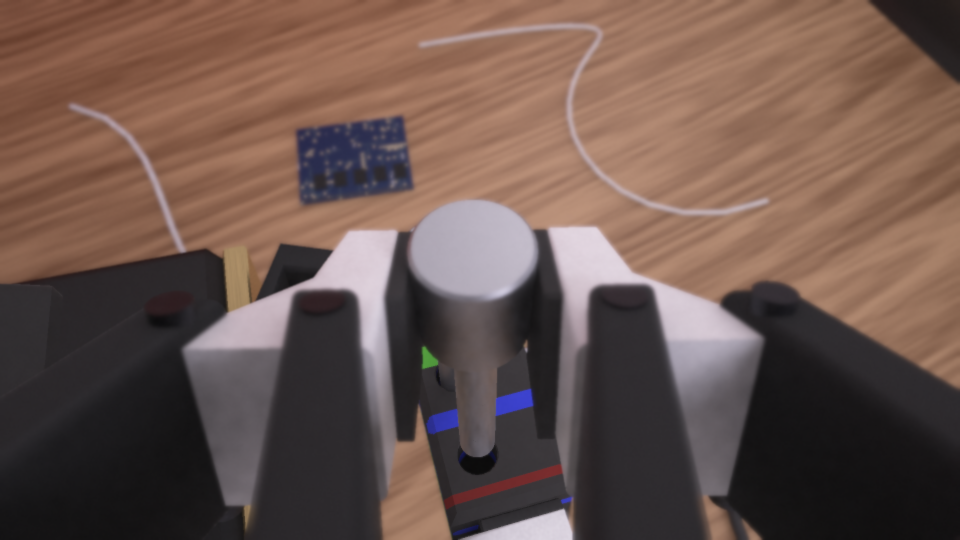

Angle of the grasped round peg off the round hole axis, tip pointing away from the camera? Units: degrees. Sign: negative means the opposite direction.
-3
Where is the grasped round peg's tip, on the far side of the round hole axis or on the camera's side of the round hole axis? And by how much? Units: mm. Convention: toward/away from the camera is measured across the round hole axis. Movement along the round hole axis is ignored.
Camera's side, 1.3 mm
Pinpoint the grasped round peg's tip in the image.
(477, 440)
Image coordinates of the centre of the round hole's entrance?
(477, 454)
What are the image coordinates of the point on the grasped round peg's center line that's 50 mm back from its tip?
(473, 290)
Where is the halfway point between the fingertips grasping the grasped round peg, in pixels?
(473, 297)
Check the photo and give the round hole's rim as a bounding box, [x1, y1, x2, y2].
[457, 434, 497, 474]
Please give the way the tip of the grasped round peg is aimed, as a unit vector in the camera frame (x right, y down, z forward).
[0.01, 0.60, 0.80]
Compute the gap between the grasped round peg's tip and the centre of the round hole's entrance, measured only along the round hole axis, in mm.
12.9 mm
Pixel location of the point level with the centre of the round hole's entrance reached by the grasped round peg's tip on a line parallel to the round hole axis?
(477, 460)
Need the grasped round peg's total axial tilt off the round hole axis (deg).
3 degrees
